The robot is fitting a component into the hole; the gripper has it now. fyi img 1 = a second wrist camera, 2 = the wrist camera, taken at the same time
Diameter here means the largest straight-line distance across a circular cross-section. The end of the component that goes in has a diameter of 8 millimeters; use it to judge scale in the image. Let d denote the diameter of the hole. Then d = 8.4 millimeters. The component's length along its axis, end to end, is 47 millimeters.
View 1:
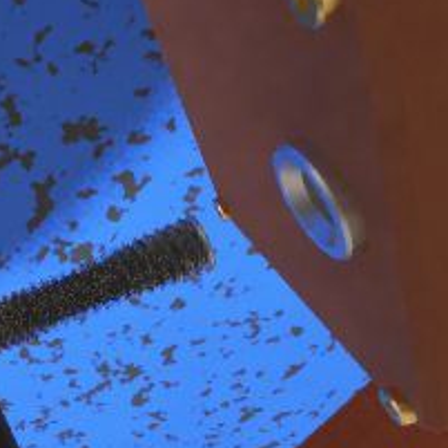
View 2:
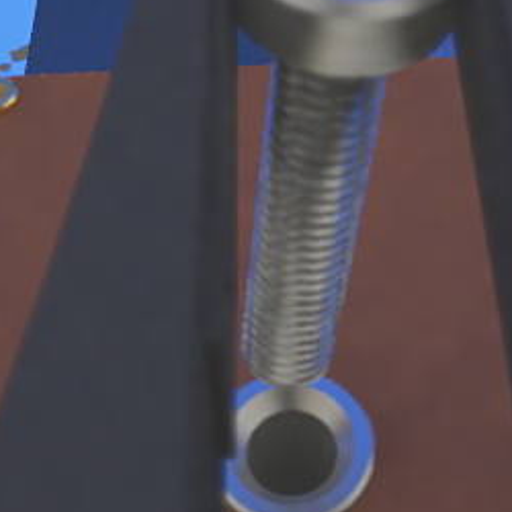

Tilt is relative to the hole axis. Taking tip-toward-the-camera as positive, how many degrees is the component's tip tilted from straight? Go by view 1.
-4.5 degrees

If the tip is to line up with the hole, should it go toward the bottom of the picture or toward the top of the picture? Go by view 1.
down

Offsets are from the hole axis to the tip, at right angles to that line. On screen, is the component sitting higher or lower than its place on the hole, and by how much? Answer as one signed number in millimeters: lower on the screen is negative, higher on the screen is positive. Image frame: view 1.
+2 mm

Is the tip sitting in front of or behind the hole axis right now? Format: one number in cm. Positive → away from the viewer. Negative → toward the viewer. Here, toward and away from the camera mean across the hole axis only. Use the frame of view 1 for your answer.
0.2
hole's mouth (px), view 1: (307, 204)
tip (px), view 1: (202, 241)
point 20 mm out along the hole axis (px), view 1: (139, 289)
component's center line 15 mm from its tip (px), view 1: (85, 289)
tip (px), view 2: (286, 350)
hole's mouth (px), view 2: (291, 443)
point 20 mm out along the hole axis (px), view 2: (282, 315)
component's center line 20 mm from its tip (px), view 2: (309, 203)
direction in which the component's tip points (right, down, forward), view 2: [-0.08, 0.75, 0.65]
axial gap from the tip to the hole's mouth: 1.1 cm
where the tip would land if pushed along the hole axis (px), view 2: (291, 417)
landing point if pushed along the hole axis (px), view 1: (295, 193)

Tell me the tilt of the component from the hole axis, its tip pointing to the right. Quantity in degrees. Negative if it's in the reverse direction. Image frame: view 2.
-6.8

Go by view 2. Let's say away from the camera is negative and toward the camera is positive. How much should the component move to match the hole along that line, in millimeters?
+3 mm

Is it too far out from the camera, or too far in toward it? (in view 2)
Too far out from the camera, 3 mm.
